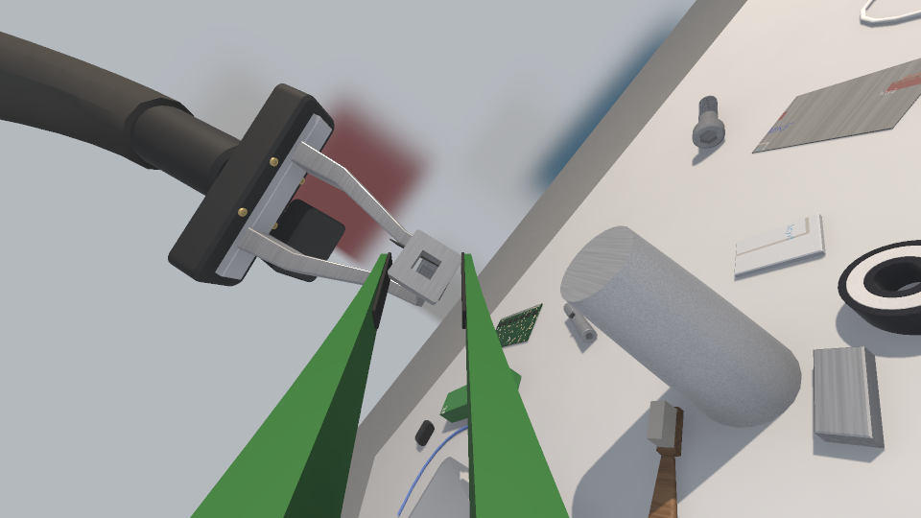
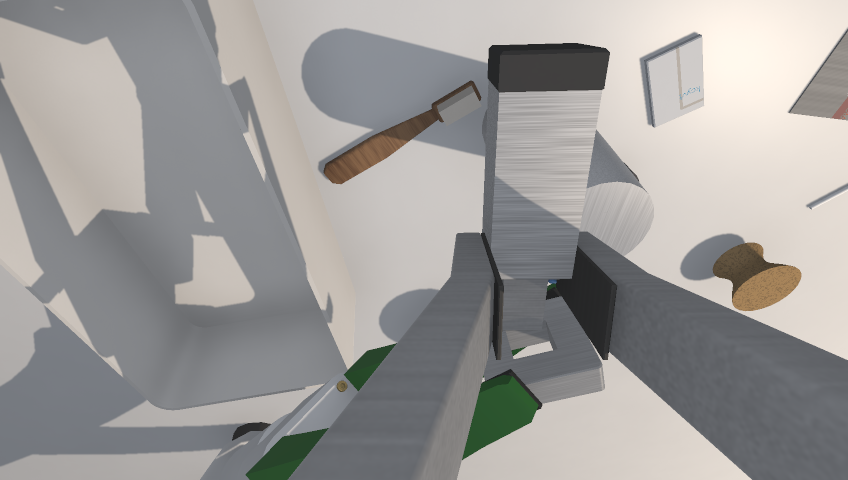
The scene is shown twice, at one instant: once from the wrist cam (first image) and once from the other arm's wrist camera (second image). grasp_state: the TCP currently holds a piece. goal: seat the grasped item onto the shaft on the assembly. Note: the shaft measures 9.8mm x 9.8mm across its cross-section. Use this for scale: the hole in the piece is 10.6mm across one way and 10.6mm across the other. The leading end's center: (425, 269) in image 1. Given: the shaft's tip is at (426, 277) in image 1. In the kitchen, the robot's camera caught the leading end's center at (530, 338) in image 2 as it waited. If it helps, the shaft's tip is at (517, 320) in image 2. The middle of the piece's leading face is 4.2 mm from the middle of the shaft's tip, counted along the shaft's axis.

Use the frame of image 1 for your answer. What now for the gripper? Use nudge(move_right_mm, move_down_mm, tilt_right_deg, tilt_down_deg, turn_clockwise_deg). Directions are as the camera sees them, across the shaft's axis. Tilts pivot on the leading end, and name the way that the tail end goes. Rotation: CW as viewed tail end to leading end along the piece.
nudge(0.2, 3.8, -9, 12, -3)

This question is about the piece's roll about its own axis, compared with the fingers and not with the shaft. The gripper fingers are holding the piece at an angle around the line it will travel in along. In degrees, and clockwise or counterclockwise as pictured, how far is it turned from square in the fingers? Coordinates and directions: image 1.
30 degrees, clockwise

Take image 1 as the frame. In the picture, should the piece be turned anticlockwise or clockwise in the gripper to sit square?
anticlockwise
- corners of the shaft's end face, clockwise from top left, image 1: (423, 267), (436, 274), (429, 288), (415, 280)
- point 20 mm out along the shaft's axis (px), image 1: (422, 275)
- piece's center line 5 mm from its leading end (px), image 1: (425, 266)
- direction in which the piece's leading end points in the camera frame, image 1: [-0.16, 0.32, 0.94]
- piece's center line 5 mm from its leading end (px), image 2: (533, 353)
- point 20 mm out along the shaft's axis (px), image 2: (511, 379)
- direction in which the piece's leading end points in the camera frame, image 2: [-0.29, -0.83, -0.47]
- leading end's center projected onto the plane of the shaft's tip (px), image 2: (531, 325)
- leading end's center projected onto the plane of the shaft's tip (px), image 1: (425, 270)

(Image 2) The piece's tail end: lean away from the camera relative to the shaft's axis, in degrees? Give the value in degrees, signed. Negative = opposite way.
6

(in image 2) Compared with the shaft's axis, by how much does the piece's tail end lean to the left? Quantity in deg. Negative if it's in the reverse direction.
-14
